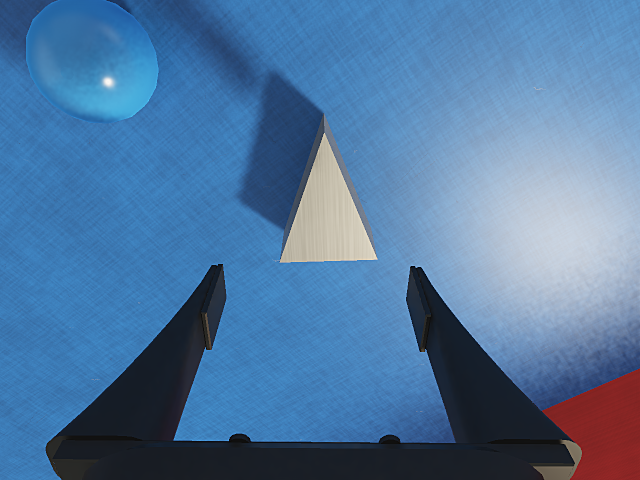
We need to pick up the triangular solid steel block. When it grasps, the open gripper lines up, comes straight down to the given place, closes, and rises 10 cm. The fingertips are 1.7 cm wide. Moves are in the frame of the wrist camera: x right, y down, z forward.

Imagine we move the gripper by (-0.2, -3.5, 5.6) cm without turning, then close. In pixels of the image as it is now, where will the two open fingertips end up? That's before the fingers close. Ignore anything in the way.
(243, 204) and (383, 206)

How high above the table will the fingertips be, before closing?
2.7 cm

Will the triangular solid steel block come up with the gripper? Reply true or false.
true

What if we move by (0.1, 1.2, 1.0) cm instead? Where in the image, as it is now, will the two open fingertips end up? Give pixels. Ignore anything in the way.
(232, 306) and (405, 308)

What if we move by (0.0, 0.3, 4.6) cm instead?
(244, 278) and (390, 280)
